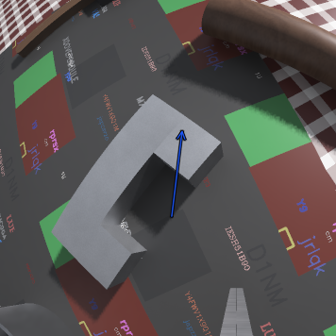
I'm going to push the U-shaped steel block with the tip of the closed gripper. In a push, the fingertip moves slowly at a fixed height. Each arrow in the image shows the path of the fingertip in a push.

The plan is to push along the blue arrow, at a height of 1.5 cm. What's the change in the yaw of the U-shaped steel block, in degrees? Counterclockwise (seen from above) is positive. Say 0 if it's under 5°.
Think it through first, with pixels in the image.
The push goes from [171, 216] to [182, 131].
In the image, it goes mostly up.
The center of mass is at [128, 187].
The push's line passes right of the center of mass.
Pushing up, right of the center of mass, turns it counterclockwise.
Answer: 24
